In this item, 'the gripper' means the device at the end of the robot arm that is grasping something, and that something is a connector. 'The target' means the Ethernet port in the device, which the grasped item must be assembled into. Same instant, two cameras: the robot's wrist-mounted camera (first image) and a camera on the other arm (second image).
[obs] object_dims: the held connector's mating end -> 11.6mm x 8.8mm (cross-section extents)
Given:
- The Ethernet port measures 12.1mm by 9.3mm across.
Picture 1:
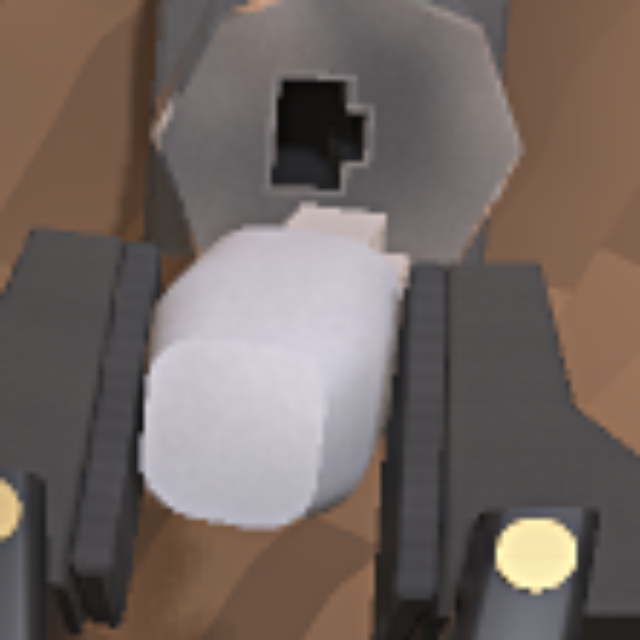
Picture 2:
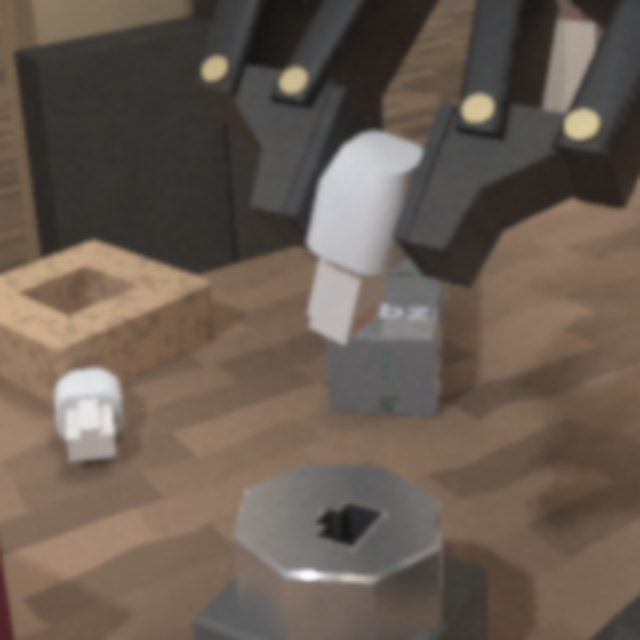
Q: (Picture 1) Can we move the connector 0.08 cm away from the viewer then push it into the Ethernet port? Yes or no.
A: No. That move goes the wrong way. Tilt the connector's rear end 15° to the right and 6° away from the viewer, pivoting on its leading end. Shift the connector 0.08 cm toward the viewer. Then push it straight in.

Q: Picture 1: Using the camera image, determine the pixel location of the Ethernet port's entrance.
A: (309, 134)

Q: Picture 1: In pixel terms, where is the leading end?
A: (338, 275)

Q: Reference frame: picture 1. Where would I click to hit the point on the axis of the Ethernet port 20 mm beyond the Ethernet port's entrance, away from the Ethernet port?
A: (323, 194)

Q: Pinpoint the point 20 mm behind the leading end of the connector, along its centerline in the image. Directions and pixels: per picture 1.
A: (278, 365)

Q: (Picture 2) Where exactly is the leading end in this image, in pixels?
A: (343, 322)

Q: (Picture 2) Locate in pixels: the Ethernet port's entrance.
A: (350, 524)

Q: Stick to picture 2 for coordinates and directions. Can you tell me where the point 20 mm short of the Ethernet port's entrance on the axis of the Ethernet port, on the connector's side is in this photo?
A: (345, 424)

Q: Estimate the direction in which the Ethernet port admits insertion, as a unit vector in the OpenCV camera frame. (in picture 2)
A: [0.10, 0.94, 0.33]

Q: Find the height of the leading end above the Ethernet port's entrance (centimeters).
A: 3.88

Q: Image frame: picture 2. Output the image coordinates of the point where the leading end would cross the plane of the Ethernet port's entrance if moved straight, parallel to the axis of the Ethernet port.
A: (352, 522)

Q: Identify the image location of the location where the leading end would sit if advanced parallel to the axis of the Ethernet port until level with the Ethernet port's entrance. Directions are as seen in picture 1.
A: (308, 141)
